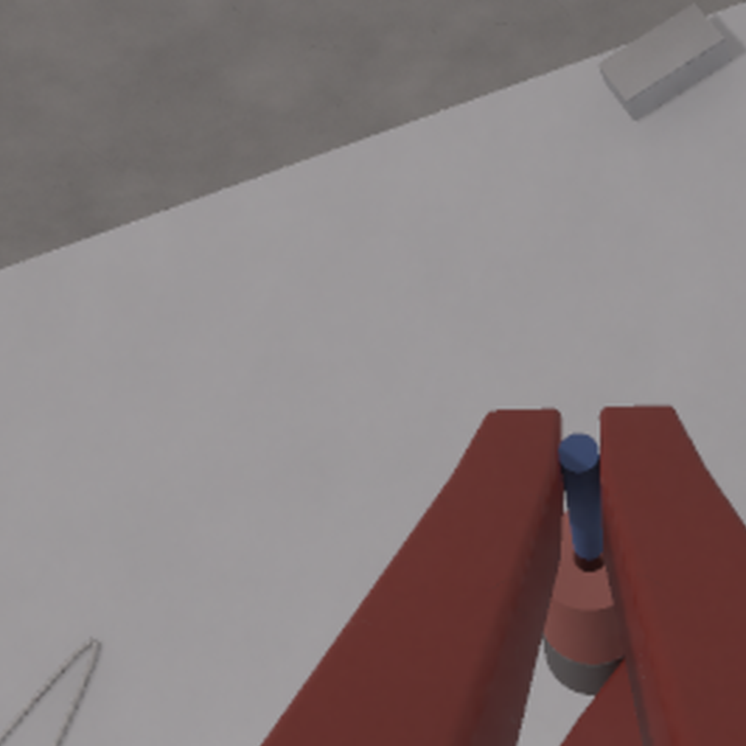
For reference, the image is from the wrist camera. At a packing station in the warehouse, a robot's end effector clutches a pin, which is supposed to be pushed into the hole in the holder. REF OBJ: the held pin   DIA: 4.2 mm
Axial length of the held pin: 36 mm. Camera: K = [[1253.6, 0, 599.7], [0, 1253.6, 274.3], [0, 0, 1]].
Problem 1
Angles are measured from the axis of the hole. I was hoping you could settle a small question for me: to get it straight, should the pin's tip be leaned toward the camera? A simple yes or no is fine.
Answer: Yes

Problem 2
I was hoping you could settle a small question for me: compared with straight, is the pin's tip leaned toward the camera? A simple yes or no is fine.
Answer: No

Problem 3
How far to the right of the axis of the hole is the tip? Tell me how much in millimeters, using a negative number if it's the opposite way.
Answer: 0

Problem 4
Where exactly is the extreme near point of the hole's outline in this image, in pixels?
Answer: (591,572)

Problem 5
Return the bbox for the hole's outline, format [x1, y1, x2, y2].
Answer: [573, 541, 607, 572]

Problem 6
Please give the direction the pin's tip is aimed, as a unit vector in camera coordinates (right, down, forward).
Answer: [0.02, 0.45, 0.89]

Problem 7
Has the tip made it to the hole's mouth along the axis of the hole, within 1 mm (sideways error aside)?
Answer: No

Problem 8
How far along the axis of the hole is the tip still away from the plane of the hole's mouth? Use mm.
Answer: 3 mm

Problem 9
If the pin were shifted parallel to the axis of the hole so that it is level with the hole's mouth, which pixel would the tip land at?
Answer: (590,555)

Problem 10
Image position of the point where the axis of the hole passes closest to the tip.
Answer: (589,543)

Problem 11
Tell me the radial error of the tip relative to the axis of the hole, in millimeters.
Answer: 0
